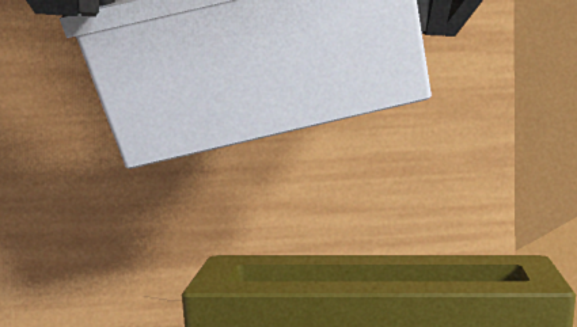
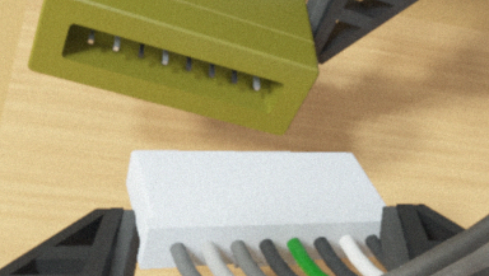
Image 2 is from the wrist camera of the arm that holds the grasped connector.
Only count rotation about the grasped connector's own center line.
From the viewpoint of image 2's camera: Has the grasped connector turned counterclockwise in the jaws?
no

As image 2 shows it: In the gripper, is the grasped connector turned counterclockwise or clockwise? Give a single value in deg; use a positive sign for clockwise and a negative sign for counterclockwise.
+15

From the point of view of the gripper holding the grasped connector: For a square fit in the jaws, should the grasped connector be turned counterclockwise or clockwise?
counterclockwise

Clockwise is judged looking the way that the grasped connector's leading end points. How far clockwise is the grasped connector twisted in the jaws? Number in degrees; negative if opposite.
+15
